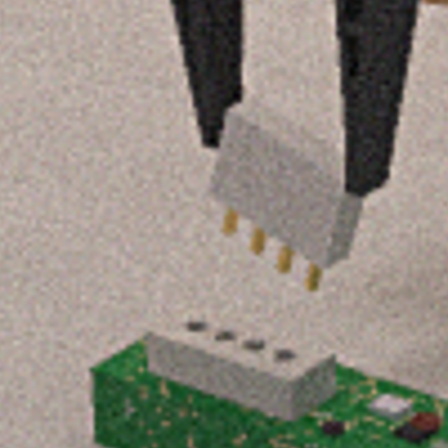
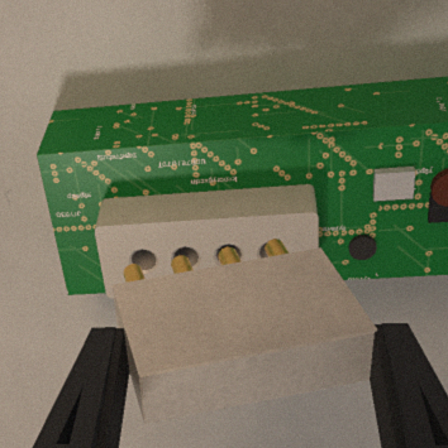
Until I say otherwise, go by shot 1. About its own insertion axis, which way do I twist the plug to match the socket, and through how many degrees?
Counterclockwise, through 2 degrees.
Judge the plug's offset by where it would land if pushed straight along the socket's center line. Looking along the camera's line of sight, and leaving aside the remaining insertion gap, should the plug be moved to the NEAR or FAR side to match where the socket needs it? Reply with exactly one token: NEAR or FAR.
NEAR
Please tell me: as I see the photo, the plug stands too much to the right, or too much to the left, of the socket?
Too much to the right
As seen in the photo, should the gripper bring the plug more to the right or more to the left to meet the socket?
It should bring it more to the left.
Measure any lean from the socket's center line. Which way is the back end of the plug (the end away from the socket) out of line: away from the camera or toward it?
Toward it
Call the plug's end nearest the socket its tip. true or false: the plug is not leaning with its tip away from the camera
false
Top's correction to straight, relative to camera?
10° away from the camera.
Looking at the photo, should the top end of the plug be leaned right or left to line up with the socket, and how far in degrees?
Left, 13°
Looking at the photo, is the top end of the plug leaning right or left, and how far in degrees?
Right, 13°
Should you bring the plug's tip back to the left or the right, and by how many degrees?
The right, 13°
